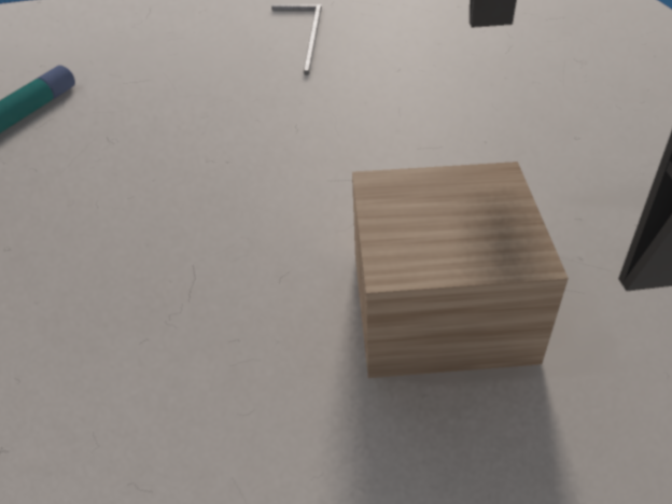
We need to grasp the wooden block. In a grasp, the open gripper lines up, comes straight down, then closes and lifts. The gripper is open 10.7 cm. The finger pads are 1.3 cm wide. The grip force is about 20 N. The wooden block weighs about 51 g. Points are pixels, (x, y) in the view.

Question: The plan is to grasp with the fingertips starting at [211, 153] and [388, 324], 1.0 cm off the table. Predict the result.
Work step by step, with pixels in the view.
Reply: Way in: a finger hits the wooden block at [377, 280].
Answer: A finger hits the wooden block on the way in.
